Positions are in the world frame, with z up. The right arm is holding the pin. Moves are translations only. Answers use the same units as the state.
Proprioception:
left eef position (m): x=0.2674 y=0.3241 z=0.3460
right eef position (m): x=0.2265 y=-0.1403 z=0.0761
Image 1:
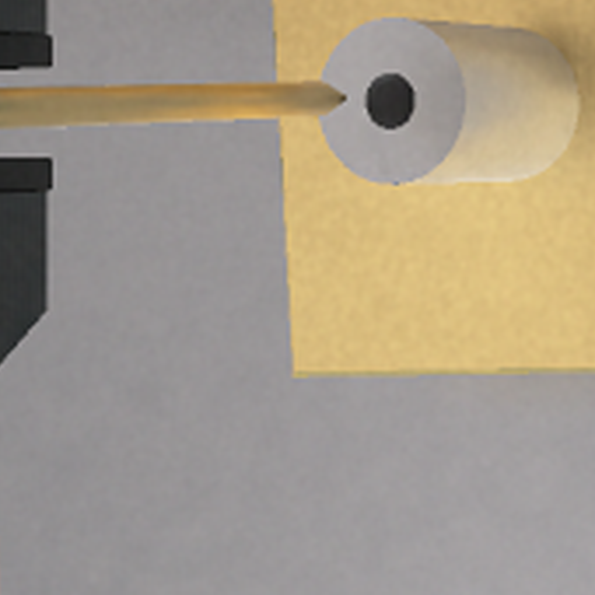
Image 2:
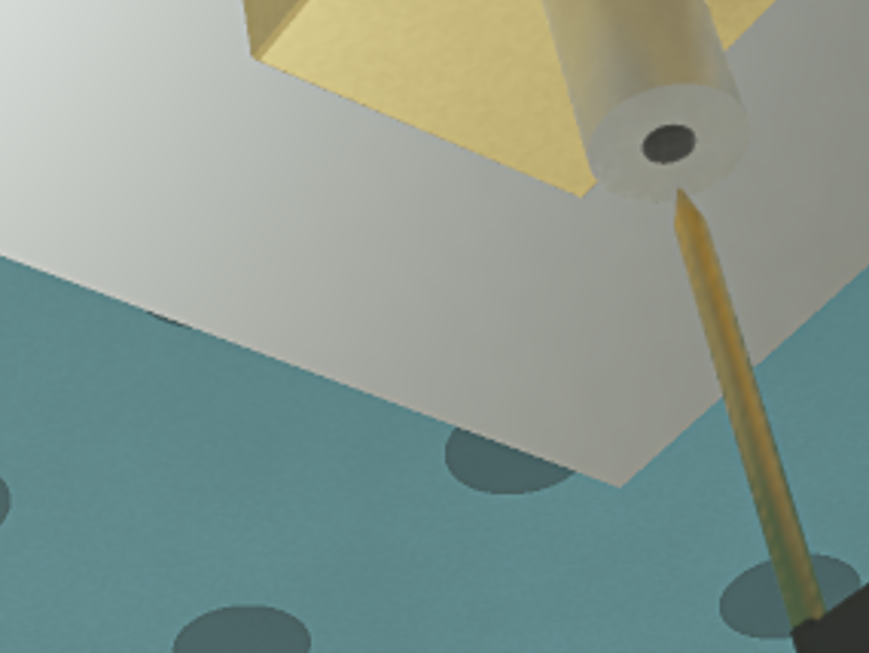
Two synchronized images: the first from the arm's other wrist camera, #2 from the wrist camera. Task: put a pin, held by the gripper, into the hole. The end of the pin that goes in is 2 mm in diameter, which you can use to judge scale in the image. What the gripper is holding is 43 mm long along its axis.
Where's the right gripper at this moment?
x=0.2265 y=-0.1403 z=0.0761

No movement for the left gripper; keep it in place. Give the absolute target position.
x=0.2674 y=0.3241 z=0.3460
